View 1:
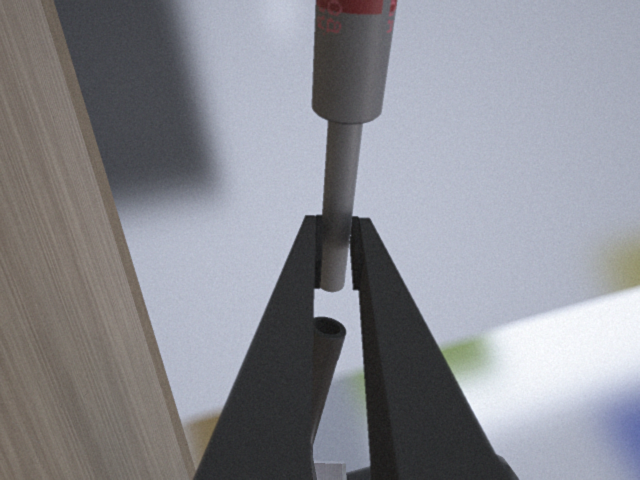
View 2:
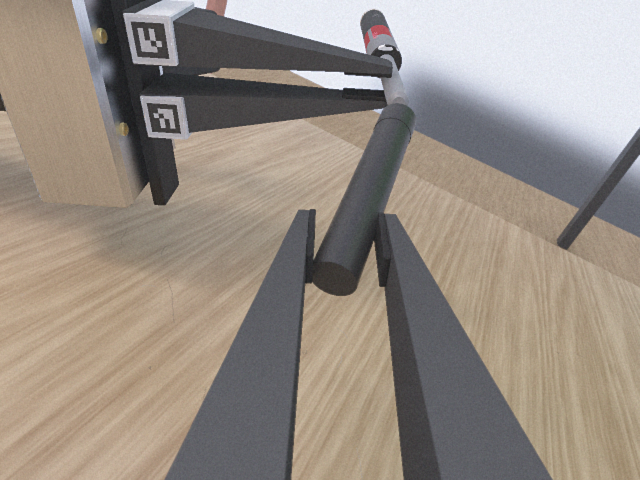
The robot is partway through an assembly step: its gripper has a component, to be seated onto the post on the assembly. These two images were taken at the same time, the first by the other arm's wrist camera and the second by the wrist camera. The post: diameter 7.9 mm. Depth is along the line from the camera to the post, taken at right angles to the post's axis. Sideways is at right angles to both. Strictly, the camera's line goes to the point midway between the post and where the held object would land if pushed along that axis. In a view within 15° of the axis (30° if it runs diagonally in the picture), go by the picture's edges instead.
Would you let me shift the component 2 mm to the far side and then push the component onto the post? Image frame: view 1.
No. Swing the component's back end 9 degrees right and 18 degrees to the far side, pivoting on its leading end. Then make that move, and push it straight on.
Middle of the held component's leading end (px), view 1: (327, 326)
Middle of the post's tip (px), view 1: (330, 286)
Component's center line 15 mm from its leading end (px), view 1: (317, 365)
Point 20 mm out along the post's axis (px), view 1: (326, 330)
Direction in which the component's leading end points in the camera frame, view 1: [0.22, -0.90, -0.37]
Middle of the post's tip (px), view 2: (398, 103)
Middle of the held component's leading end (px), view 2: (398, 119)
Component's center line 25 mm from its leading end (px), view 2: (380, 162)
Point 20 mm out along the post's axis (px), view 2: (405, 124)
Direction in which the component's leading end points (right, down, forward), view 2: [0.32, -0.70, 0.64]
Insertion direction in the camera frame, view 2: [0.02, -0.61, 0.79]
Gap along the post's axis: 16 mm
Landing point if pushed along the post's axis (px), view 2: (393, 103)
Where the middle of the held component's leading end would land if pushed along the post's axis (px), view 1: (330, 291)
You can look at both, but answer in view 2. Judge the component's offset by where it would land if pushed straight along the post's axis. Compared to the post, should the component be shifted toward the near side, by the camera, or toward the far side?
Toward the far side, 1 mm.
